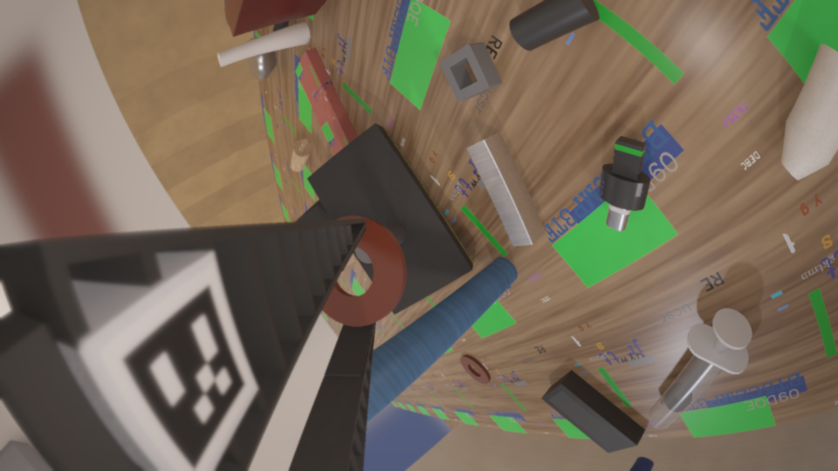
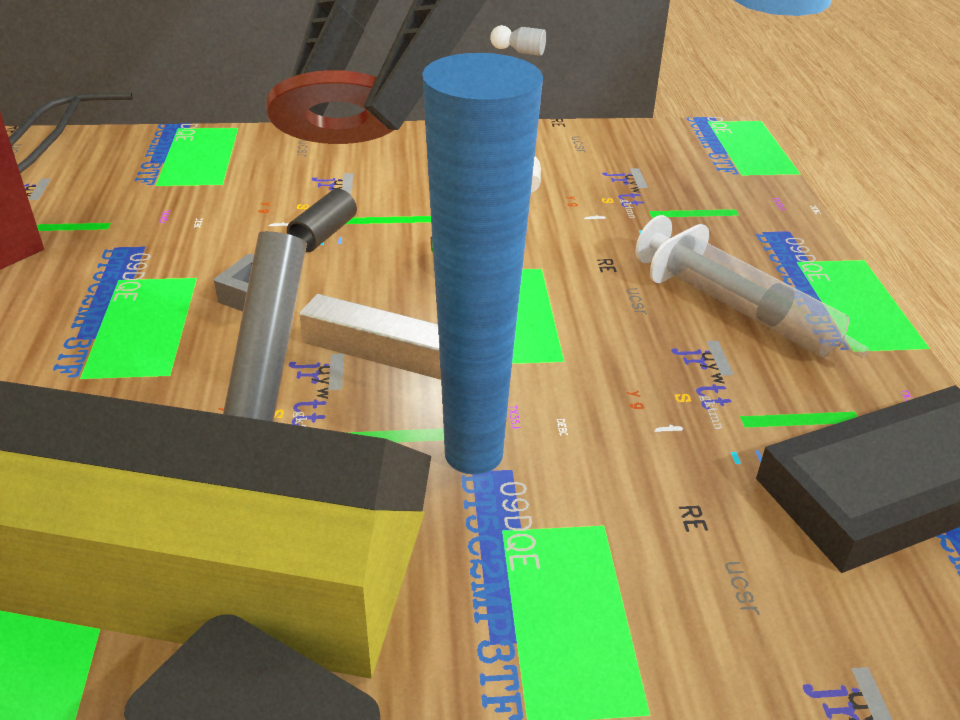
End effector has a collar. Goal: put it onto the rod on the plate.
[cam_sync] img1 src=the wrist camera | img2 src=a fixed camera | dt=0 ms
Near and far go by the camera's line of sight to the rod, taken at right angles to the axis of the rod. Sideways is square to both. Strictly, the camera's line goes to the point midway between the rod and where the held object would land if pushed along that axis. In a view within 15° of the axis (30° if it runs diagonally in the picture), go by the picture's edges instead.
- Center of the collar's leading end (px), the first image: (355, 271)
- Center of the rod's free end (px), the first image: (367, 250)
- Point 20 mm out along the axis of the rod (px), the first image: (353, 258)
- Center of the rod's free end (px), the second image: (282, 239)
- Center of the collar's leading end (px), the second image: (337, 115)
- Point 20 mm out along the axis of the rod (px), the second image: (294, 177)
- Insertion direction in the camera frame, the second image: [-0.15, 0.98, -0.14]
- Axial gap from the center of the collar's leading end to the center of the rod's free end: 46 mm
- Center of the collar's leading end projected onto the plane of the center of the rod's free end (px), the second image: (311, 251)
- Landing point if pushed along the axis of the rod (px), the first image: (388, 249)

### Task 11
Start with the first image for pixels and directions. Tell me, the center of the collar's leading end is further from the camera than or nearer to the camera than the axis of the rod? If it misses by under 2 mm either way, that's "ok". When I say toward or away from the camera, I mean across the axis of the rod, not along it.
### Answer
Nearer

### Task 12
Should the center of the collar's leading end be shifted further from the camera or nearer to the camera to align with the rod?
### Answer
Further

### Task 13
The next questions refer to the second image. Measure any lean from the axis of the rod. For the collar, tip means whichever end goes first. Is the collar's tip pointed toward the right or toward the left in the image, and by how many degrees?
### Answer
Toward the right, 11.5°

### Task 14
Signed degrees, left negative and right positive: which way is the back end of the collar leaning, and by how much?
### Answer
-11.5°

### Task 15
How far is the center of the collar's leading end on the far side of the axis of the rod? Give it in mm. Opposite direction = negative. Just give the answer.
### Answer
8

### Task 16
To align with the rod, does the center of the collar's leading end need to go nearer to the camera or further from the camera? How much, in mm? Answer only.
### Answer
Nearer, 8 mm
